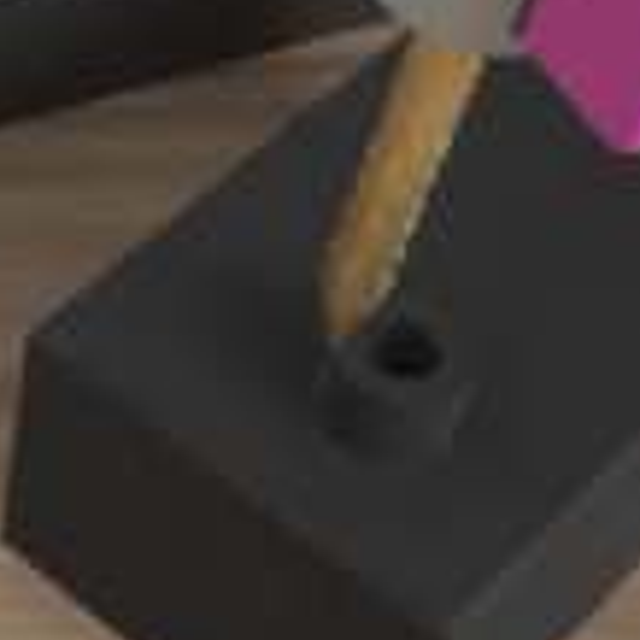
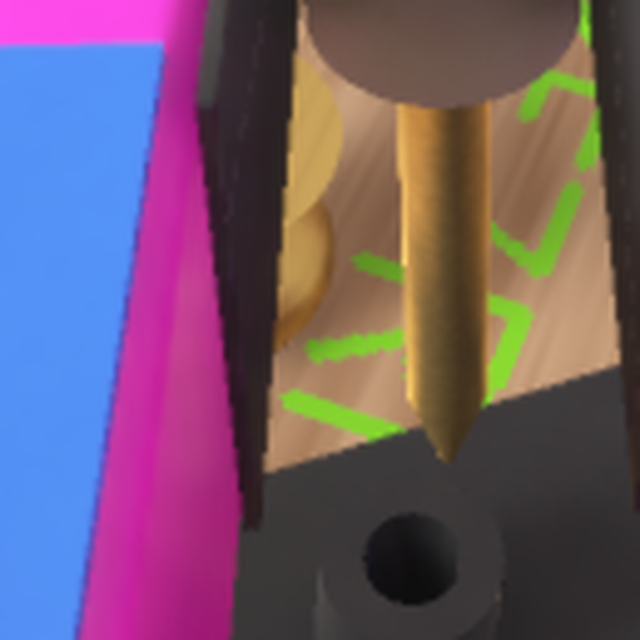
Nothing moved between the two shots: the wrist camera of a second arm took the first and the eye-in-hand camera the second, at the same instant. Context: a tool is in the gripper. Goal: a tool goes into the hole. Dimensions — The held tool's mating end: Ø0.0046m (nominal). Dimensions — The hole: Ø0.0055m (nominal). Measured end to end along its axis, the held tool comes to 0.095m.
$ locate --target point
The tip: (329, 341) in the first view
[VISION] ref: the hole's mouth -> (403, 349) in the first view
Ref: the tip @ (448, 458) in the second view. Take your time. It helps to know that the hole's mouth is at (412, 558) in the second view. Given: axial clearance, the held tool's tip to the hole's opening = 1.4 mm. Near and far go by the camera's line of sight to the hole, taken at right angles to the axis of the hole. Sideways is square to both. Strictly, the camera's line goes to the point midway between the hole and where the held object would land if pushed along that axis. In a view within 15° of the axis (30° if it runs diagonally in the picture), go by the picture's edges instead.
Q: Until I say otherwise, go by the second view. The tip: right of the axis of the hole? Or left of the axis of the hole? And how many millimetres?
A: 1.3 mm right
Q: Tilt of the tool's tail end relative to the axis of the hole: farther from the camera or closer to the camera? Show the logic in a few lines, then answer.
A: Tip at (448, 458)
30 mm back along its center line: (445, 106)
If it were straight, that would be at (492, 96)
The difference has a component of 13.5 px closer to the camera
At about 15.02 px/mm, that's 13.5 / 15.02 = 0.9 mm
Its tail end leans asin(0.9 / 30) = 2° that way, so its tip points farther from the camera
Answer: closer
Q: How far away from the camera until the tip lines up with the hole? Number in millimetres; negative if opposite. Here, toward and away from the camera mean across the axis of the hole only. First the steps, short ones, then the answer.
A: The second view: tip at (448, 458), hole at (412, 558)
The first view: tip at (329, 341), hole at (403, 349)
Let g be the gap along the axis, d the offset away from the second view's camera, and s the offset to the right in the second view
s ≈ 1.3 mm
In the second view it looks 5.4 mm out along the axis: 0.52 g + 0.85 d - 0.01 s = 5.4
In the first view it looks -1.0 mm out along the axis: 0.66 g - 0.49 d + 0.57 s = -1.0
Solving: g = 1.4 mm, d = 5.5 mm
Answer: -5.5
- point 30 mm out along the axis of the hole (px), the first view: (497, 46)
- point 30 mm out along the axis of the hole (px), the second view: (453, 198)
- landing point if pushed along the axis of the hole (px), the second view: (446, 473)
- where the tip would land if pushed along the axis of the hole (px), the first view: (325, 354)
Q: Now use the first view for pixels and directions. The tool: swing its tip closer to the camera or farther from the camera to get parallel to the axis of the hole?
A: closer
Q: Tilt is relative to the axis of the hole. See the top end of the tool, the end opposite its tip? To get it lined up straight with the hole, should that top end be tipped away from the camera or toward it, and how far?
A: Away from the camera, 2 degrees.
